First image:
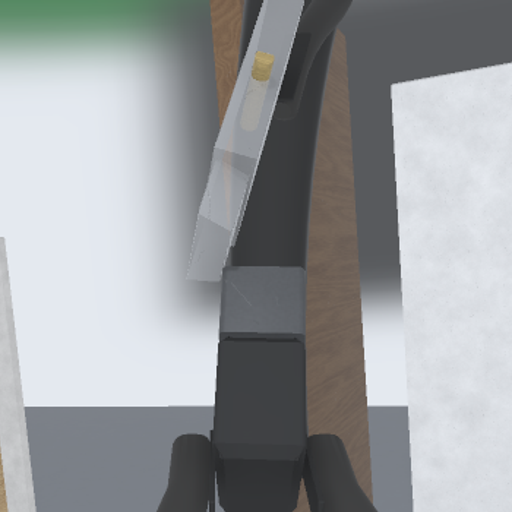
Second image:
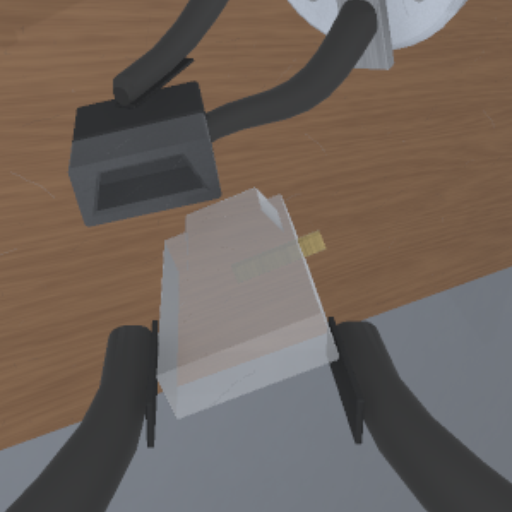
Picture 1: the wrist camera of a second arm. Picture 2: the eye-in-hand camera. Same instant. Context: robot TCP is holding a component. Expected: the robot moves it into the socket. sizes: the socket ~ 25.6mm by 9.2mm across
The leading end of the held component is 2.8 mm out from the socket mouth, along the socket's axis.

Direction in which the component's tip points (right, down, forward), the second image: [-0.01, -0.34, 0.94]
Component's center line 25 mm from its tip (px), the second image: (231, 253)
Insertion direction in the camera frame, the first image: [-0.05, 0.87, -0.49]
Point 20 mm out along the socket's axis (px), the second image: (147, 227)
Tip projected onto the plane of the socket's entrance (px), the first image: (207, 265)
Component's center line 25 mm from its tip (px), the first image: (237, 161)
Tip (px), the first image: (208, 253)
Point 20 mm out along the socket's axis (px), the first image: (264, 238)
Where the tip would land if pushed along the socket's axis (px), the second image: (225, 207)
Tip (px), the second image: (226, 213)
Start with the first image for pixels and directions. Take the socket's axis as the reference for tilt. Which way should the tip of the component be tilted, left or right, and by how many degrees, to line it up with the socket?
Right, 10.7 degrees
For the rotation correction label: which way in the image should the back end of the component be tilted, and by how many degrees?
Left, 10.7°
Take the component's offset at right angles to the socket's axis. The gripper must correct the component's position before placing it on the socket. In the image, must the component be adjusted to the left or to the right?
To the right
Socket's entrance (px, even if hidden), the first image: (262, 313)
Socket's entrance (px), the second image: (145, 183)
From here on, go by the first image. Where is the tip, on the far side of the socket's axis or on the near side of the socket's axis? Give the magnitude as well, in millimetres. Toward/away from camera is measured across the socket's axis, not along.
15.9 mm to the near side
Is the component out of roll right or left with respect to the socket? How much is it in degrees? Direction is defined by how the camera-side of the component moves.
10.6° right
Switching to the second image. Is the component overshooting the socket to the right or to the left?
right
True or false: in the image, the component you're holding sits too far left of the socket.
False
